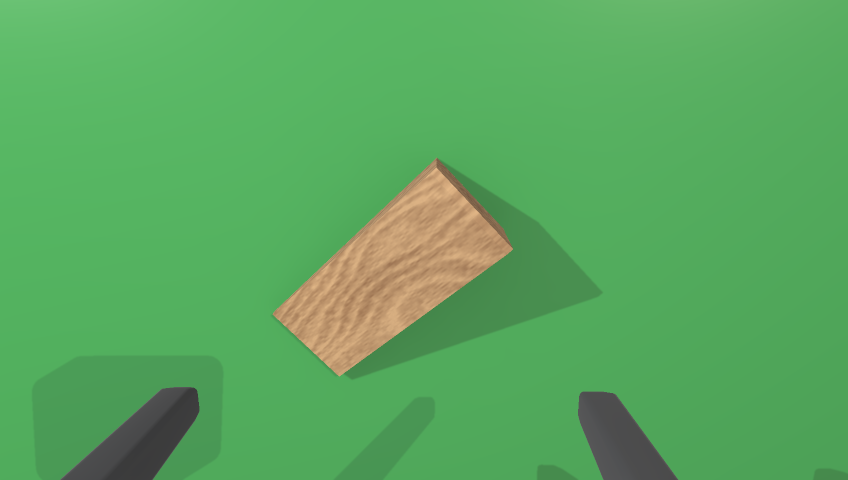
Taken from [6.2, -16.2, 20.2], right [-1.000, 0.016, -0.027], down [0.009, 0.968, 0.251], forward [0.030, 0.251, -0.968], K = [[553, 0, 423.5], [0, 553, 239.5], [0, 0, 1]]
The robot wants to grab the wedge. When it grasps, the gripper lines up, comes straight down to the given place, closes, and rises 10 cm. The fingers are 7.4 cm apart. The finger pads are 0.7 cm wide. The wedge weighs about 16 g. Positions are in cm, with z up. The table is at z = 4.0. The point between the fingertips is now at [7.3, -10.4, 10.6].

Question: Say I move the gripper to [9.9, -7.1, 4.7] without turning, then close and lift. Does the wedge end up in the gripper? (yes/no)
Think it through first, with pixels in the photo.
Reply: Open fingertips: [208, 395] and [442, 398]
Their height above the table: 0.7 cm
Way in: clear.
Between the pads: nothing. They close 1.0 cm to the side of it.
Answer: no
